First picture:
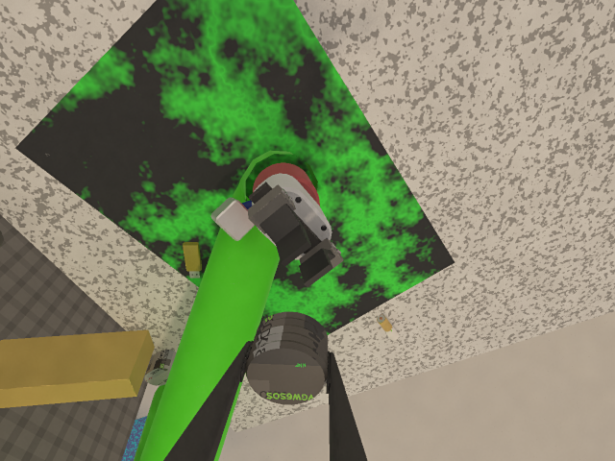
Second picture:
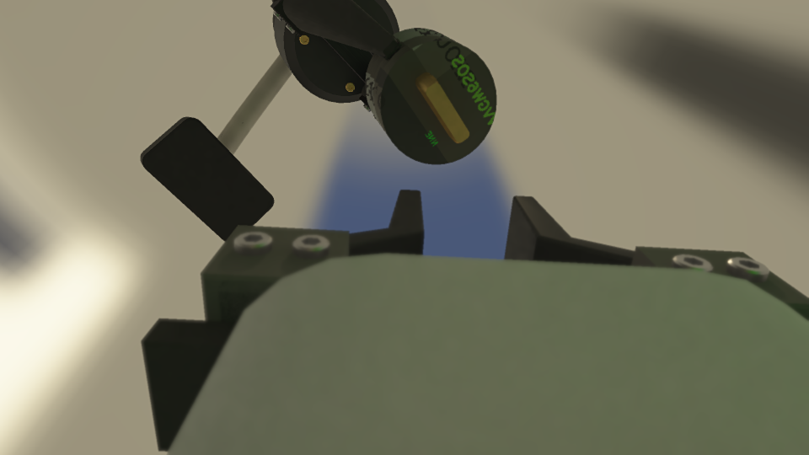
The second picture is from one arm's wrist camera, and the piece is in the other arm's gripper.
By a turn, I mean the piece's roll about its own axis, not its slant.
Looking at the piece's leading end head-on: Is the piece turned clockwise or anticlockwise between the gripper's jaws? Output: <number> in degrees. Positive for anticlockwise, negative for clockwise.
-7
